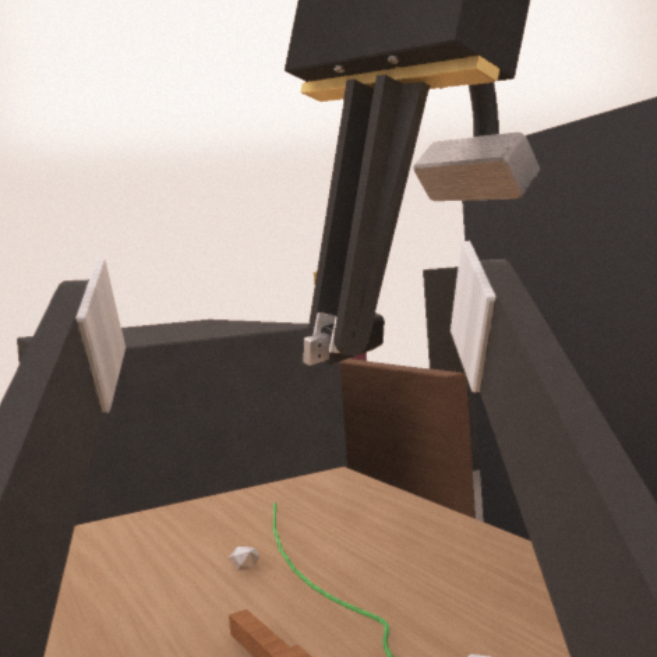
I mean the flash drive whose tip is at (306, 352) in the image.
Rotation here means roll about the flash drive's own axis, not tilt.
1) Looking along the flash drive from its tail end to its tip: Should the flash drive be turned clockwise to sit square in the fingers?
Yes

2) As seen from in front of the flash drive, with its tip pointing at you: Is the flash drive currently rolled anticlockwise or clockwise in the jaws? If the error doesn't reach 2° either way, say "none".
Clockwise
